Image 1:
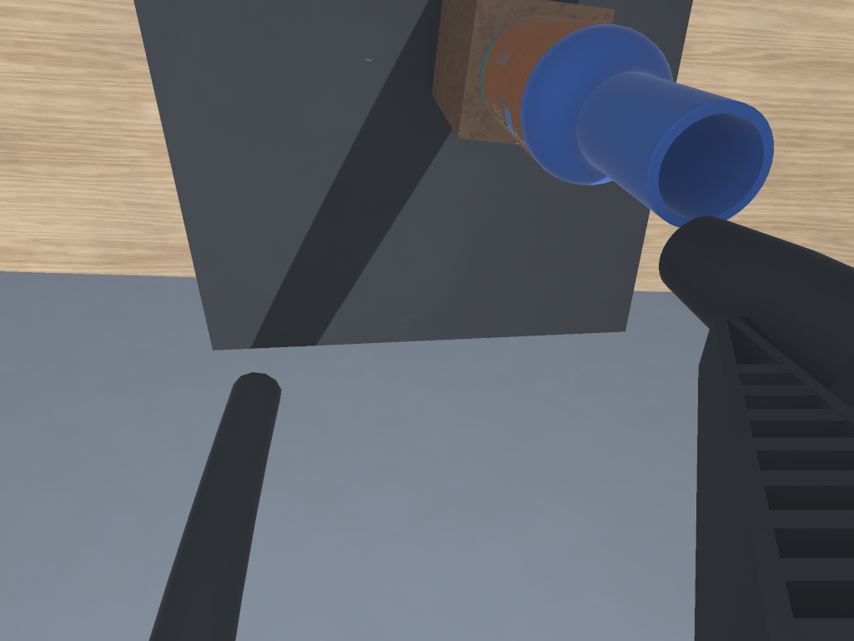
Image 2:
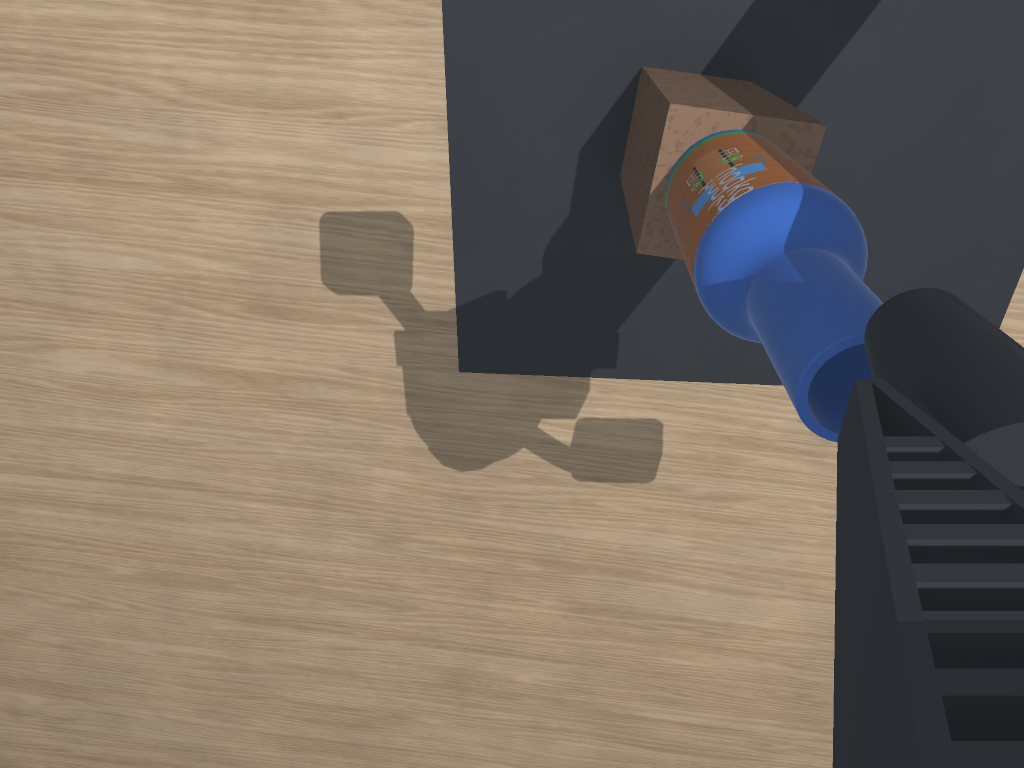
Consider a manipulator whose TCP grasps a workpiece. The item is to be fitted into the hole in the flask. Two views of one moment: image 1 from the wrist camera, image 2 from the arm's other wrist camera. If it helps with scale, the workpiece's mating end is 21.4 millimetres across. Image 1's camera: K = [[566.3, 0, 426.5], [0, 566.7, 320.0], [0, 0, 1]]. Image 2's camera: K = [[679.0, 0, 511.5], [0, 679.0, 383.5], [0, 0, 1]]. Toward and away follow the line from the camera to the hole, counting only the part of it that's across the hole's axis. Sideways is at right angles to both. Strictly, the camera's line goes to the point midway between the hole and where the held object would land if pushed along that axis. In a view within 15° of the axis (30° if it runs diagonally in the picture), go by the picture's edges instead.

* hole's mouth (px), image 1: (710, 168)
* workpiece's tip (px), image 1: (696, 255)
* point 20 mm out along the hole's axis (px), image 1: (770, 199)
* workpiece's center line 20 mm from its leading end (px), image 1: (765, 298)
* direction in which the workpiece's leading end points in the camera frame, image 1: [-0.21, -0.48, 0.85]
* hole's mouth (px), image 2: (865, 390)
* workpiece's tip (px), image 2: (917, 332)
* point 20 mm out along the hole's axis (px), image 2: (907, 450)
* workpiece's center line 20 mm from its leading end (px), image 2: (954, 390)
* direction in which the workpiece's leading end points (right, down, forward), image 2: [0.21, -0.50, 0.84]
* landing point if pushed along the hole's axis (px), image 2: (901, 316)
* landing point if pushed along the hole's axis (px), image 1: (681, 243)
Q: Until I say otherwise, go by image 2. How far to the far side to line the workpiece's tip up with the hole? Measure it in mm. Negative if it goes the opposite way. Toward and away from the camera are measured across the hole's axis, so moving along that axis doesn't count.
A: 10
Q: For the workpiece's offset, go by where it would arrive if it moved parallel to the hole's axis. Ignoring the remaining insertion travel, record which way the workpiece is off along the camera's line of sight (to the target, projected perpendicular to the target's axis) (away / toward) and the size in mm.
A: Toward, 10 mm
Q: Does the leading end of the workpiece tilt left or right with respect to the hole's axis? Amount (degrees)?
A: 5° right
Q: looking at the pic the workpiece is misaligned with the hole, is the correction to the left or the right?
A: to the left
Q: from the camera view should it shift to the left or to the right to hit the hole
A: to the left
